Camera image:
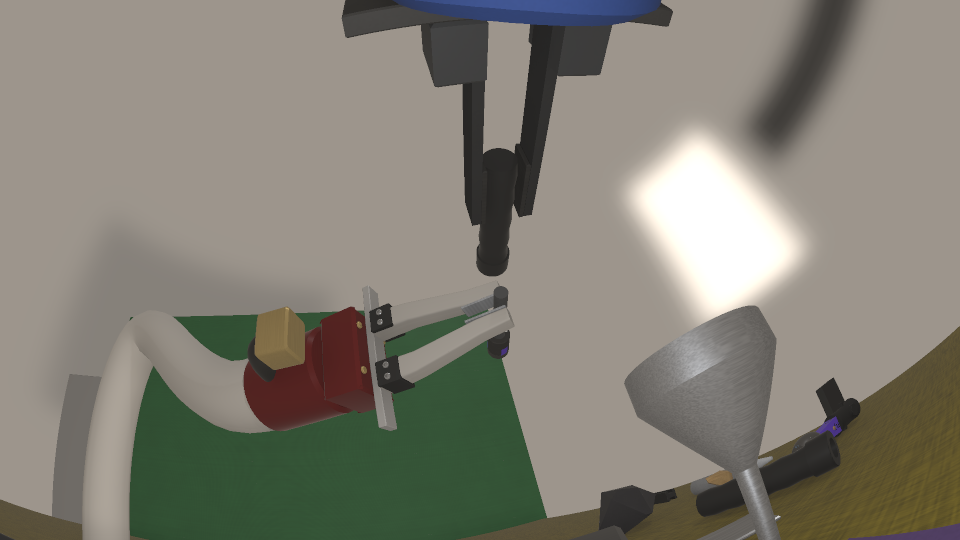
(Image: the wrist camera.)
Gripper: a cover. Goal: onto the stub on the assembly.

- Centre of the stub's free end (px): (500, 292)
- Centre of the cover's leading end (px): (492, 263)
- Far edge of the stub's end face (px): (501, 286)
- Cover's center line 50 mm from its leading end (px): (496, 199)
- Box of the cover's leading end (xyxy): [476, 250, 507, 276]
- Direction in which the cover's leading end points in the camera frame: [-0.03, 0.51, 0.86]
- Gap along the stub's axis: 32 mm
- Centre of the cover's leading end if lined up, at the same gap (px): (502, 259)
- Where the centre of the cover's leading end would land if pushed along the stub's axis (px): (491, 296)
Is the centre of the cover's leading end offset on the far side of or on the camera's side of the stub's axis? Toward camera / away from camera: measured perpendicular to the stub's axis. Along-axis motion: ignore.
Camera's side
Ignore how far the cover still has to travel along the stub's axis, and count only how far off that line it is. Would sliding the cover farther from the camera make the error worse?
No
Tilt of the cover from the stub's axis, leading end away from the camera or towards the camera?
Away
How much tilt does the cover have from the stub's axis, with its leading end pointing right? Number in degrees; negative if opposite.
-2
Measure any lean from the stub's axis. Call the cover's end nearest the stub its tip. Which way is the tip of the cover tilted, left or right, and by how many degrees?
Left, 2 degrees
